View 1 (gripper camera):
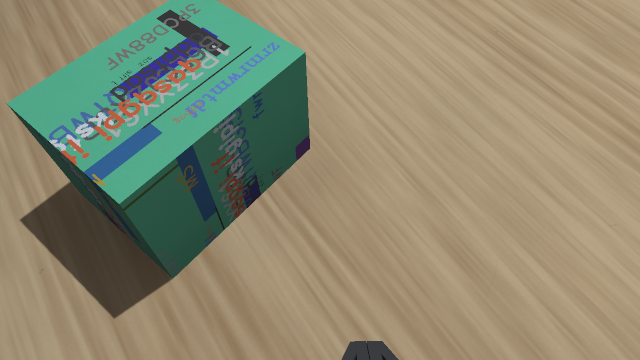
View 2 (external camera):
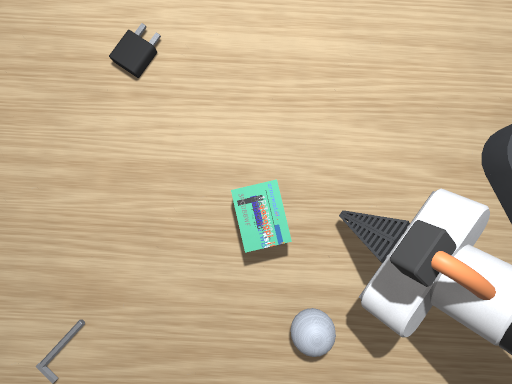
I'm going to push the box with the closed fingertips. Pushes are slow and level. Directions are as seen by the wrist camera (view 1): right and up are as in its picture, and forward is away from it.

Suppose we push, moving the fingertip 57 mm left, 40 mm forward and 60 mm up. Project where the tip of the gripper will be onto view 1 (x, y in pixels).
[182, 125]

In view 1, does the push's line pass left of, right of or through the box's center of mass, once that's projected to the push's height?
Through it

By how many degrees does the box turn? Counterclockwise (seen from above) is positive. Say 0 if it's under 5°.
0
